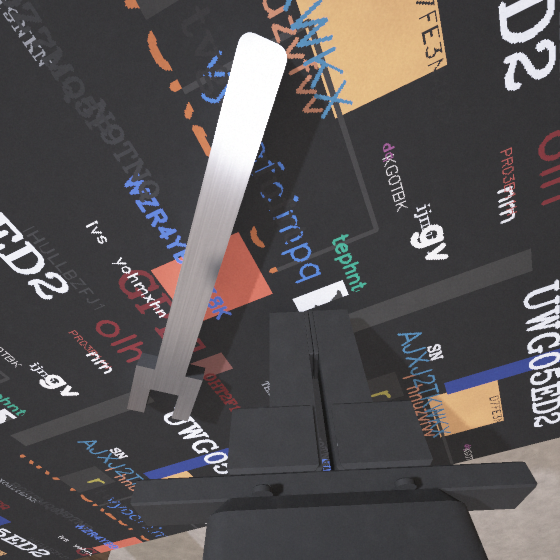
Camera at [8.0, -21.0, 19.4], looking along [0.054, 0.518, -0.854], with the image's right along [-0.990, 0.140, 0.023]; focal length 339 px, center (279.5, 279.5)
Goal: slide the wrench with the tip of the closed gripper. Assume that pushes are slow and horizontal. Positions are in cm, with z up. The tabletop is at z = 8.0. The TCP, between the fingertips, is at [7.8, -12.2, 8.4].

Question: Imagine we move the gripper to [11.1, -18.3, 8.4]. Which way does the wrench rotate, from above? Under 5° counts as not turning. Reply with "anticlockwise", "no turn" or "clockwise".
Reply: anticlockwise

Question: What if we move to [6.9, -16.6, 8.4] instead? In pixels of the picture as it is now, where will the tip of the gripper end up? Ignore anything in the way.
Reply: [322, 218]

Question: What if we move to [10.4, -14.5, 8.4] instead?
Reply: [233, 284]
